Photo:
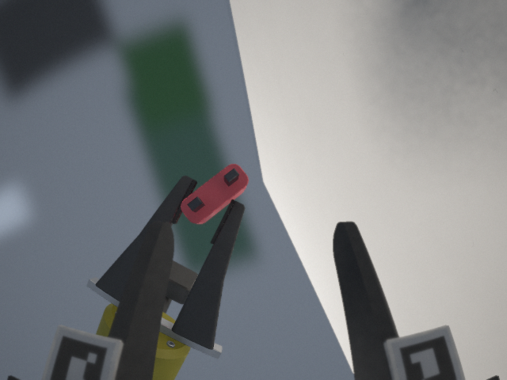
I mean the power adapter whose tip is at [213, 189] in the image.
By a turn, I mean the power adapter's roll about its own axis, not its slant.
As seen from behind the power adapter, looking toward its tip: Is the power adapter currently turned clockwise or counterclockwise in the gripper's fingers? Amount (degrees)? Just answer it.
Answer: counterclockwise, 25°
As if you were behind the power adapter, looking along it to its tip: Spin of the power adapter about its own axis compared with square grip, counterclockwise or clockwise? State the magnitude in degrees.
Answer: counterclockwise, 25°
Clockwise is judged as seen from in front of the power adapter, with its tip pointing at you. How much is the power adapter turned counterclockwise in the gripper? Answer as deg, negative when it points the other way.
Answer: -25
